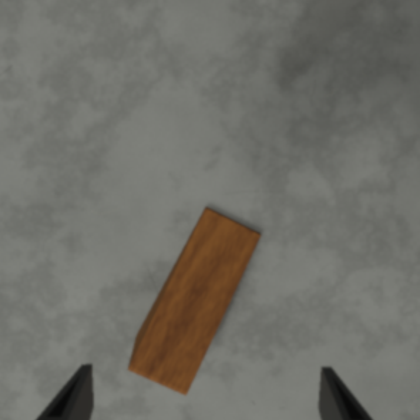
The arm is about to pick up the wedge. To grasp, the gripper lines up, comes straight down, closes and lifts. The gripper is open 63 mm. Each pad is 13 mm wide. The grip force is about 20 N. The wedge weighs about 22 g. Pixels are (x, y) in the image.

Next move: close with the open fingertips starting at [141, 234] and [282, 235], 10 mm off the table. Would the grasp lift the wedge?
No
